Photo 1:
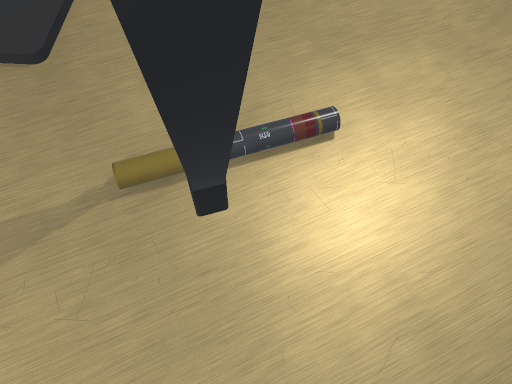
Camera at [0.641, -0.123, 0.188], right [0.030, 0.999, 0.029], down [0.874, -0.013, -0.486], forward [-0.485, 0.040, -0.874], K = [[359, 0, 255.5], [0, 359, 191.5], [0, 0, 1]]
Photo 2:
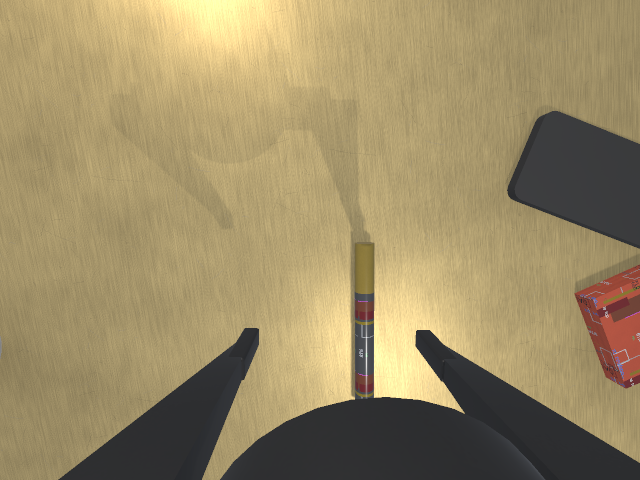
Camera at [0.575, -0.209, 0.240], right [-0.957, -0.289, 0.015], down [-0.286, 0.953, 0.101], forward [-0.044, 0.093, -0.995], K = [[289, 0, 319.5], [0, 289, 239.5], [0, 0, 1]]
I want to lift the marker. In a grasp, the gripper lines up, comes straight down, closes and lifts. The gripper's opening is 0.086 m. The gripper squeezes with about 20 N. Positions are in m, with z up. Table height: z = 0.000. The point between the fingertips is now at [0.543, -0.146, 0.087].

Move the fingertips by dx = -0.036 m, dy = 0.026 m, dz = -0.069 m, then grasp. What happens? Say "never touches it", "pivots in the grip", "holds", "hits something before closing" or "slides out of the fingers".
never touches it

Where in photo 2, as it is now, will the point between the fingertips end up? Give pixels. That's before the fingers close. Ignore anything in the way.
[364, 341]

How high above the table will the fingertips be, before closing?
0.018 m

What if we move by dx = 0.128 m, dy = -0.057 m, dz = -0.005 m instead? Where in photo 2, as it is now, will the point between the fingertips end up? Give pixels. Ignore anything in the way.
[138, 169]

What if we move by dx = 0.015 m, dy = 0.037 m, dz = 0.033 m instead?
[286, 436]

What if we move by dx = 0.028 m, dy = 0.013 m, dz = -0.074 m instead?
[293, 302]
